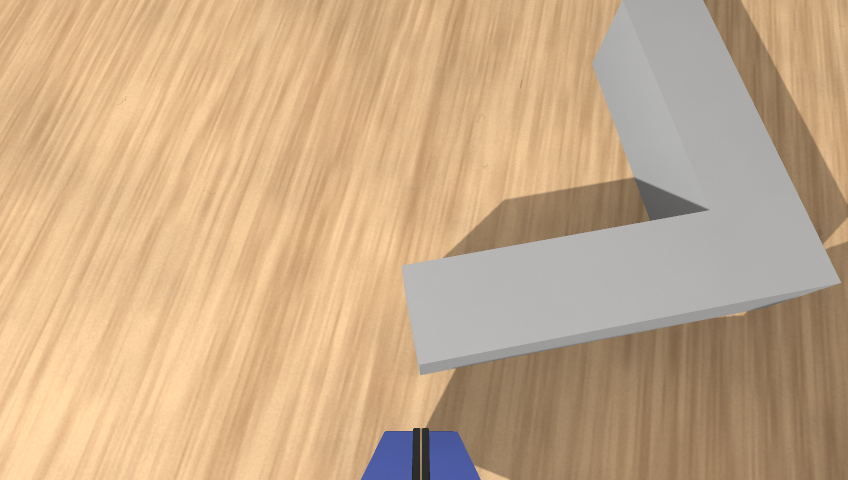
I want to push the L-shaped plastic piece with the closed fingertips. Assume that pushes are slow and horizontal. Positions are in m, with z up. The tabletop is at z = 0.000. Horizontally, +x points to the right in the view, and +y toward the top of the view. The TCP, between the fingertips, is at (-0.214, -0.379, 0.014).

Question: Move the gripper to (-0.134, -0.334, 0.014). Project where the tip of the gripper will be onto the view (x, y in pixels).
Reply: (679, 288)

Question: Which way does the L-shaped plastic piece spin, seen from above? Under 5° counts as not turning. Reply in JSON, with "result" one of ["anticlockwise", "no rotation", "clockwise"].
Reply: {"result": "no rotation"}

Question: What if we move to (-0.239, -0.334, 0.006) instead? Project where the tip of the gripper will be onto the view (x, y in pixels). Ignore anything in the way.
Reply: (343, 293)

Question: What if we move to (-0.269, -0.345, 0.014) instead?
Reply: (234, 321)

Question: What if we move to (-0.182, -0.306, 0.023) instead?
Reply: (523, 189)
